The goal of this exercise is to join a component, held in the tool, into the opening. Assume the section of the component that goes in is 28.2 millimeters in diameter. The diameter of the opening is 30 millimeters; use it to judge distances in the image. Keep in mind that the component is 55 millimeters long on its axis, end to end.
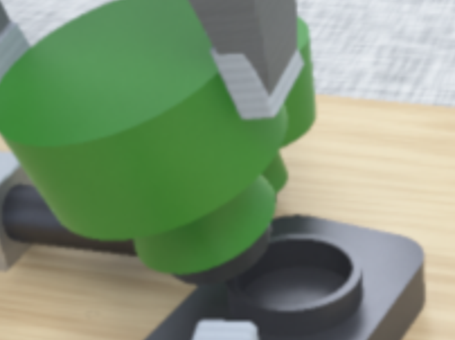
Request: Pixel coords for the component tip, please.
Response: [220, 247]
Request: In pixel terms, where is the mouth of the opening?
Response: [293, 270]
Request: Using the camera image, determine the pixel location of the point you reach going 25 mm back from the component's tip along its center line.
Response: [177, 170]
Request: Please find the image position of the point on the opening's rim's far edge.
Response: [288, 239]
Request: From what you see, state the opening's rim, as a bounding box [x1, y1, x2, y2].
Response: [234, 238, 353, 305]
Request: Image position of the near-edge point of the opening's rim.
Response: [300, 304]
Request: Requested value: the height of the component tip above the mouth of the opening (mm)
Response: 4 mm
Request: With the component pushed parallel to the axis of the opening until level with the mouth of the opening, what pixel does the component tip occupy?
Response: [222, 262]
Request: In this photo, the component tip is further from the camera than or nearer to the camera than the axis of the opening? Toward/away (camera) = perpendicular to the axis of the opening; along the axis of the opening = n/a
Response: Further
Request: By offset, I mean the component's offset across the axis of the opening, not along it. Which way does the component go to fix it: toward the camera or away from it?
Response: Toward the camera, 8 mm.
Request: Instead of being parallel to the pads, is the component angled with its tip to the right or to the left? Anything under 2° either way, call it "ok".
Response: ok
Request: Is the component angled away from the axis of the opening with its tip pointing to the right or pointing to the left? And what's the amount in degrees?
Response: Right, 15°
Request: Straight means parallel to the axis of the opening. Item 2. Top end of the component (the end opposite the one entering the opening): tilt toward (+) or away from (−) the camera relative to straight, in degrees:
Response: 6°
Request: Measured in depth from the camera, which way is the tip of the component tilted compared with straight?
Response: Away from the camera
